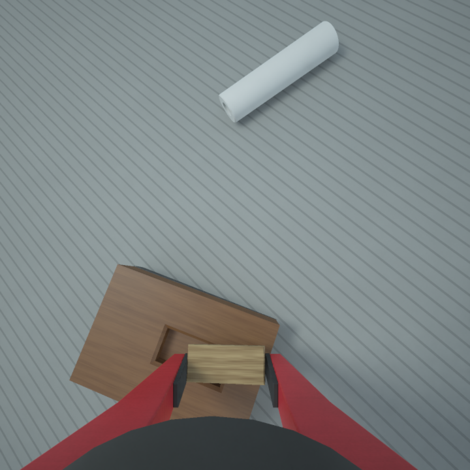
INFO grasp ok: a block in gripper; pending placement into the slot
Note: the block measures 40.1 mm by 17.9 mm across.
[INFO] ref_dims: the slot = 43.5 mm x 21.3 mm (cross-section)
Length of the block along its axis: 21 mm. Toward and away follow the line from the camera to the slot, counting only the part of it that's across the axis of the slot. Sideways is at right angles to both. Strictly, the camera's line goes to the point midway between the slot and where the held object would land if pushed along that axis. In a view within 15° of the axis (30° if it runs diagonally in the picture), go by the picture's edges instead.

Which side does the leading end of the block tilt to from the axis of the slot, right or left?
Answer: right

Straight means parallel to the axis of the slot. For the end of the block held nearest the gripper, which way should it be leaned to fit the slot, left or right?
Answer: right

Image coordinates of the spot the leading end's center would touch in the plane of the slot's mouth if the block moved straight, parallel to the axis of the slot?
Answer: [231, 356]

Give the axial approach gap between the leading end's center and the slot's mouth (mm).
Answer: 10

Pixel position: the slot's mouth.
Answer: [192, 357]

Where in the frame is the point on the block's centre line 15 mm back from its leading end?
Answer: [226, 363]

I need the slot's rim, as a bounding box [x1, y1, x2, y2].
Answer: [153, 328, 231, 388]

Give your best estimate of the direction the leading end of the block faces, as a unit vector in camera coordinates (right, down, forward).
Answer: [0.12, 0.34, 0.93]

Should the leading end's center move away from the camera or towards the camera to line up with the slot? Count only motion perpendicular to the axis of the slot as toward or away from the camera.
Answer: away

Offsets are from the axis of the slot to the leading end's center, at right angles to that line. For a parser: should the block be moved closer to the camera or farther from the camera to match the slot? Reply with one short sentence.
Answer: It should be moved farther from the camera.

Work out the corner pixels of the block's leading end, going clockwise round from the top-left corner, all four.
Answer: [198, 345], [263, 346], [264, 378], [196, 376]

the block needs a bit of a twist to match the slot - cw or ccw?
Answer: cw

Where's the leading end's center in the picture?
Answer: [230, 361]

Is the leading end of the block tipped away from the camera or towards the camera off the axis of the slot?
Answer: away

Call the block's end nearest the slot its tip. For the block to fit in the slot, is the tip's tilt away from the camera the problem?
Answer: Yes

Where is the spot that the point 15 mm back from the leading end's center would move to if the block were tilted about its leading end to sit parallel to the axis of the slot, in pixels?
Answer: [228, 369]
